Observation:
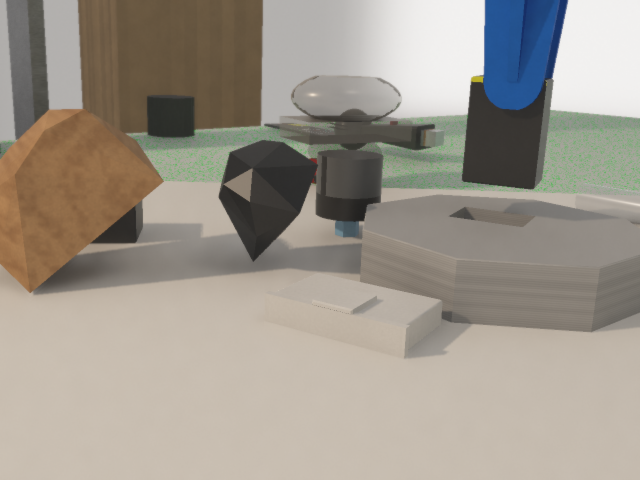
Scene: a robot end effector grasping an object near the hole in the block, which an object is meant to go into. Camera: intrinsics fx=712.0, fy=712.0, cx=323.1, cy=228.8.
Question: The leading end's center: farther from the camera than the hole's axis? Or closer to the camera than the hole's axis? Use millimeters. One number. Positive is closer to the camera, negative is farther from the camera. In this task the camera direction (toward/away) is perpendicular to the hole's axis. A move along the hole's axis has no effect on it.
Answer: -5
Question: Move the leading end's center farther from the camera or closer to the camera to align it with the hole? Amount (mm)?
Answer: 5 mm closer
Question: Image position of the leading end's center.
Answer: (502, 181)
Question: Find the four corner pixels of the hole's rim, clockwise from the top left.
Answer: (447, 216), (465, 206), (535, 216), (522, 227)
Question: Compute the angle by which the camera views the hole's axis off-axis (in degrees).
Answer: 78
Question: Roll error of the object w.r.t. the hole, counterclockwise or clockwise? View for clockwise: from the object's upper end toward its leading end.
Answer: counterclockwise
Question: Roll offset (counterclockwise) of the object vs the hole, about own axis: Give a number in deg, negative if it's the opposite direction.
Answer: 4
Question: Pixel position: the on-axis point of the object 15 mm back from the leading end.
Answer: (507, 134)
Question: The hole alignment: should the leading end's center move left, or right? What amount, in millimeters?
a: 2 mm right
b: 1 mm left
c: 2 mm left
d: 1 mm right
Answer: c
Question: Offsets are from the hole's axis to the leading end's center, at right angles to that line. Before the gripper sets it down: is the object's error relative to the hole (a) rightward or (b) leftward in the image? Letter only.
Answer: a
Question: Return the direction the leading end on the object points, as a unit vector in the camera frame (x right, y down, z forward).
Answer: [-0.04, 0.96, 0.26]
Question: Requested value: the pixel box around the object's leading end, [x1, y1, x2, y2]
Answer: [463, 174, 540, 189]
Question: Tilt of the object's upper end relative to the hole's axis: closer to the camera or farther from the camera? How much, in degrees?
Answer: 1° closer
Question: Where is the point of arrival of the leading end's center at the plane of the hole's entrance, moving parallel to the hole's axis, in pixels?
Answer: (499, 213)
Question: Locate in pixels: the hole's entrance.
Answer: (492, 216)
